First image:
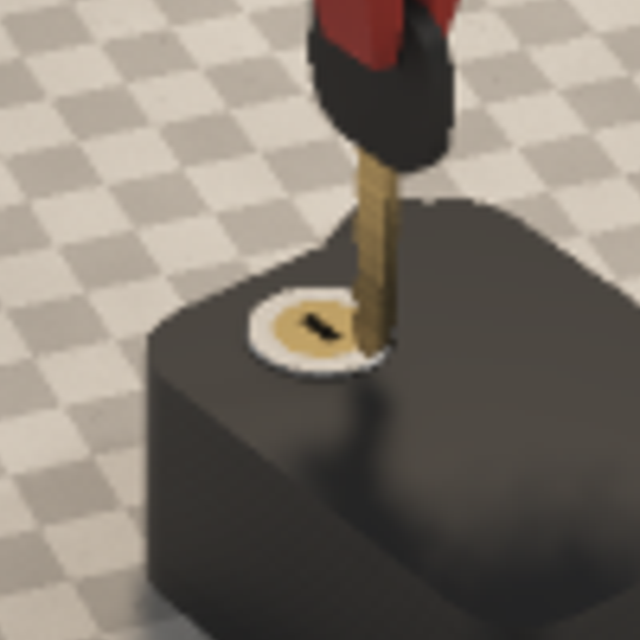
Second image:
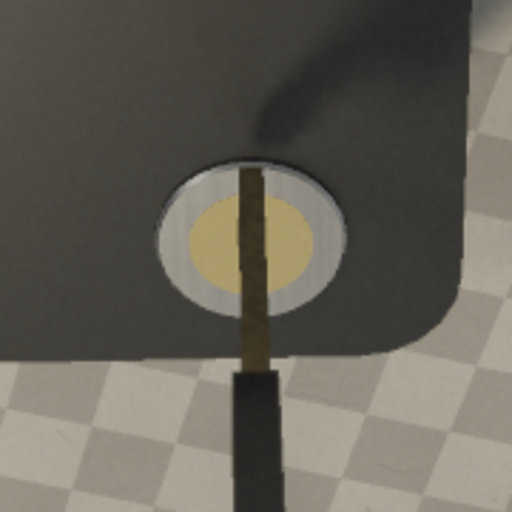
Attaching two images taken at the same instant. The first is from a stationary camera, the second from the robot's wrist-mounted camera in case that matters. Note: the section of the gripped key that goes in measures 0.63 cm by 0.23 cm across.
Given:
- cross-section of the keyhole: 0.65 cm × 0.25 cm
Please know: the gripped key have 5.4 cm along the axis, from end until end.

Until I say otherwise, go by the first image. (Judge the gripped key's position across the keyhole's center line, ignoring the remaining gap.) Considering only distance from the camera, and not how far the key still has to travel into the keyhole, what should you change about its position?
Move it farther from the camera
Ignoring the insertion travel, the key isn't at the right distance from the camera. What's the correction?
Move it farther from the camera.
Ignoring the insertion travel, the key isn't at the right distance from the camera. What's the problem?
It's too close to the camera.
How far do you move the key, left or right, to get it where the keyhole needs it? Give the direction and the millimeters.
6.3 mm left
